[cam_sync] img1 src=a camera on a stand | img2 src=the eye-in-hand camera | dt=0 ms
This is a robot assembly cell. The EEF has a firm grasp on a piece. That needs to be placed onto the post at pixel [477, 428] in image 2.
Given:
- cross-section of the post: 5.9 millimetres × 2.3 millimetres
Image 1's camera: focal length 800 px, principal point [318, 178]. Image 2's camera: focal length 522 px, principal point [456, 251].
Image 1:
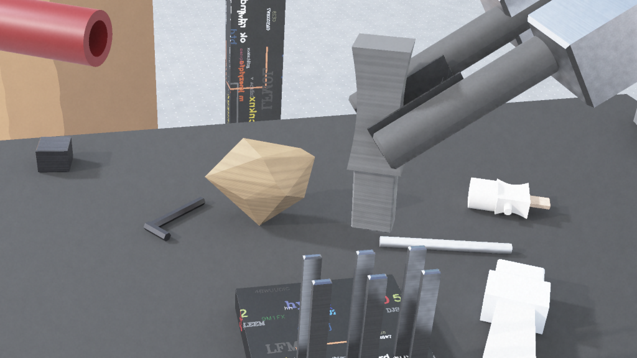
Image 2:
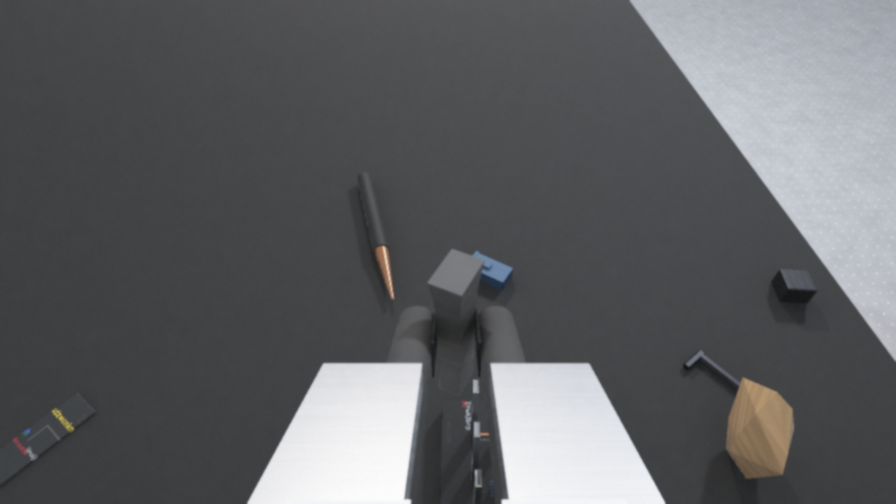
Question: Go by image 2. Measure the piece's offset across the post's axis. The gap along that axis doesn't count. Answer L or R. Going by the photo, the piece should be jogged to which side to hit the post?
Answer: R
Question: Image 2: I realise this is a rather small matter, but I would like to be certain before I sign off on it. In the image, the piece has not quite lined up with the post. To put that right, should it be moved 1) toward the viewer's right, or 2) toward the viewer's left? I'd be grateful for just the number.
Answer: 1
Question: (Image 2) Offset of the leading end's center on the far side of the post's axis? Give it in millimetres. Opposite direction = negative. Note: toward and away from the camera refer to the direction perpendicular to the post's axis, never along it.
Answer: 6
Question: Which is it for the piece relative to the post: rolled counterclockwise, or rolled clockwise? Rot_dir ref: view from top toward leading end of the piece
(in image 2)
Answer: Clockwise
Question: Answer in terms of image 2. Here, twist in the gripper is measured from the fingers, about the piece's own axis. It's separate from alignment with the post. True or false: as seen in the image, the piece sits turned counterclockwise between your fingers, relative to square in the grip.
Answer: False
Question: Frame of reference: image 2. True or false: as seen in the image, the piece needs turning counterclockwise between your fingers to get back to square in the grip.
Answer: True
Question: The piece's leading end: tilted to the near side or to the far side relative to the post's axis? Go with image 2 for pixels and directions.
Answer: Near side
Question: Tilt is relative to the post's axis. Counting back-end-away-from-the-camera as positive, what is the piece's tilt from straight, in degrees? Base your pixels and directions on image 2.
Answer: 3 degrees
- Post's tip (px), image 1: [377, 275]
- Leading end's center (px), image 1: [373, 223]
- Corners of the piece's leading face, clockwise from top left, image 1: [356, 213], [395, 218], [390, 233], [350, 227]
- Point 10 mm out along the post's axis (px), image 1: [380, 249]
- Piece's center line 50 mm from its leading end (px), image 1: [383, 60]
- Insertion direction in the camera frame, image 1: [-0.06, 0.87, 0.49]
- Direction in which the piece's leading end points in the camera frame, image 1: [-0.02, 0.87, 0.50]
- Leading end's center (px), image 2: [456, 379]
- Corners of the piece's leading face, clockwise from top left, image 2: [453, 362], [473, 371], [459, 397], [438, 388]
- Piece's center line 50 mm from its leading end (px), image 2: [456, 282]
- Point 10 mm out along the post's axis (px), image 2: [478, 416]
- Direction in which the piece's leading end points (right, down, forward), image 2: [0.00, 0.72, 0.70]
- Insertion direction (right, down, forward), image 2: [0.00, 0.68, 0.73]
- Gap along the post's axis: 25 mm
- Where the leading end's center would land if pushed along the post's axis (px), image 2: [456, 412]
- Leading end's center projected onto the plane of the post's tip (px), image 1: [365, 292]
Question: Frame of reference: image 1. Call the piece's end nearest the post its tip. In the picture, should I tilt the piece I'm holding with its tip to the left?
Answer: Yes
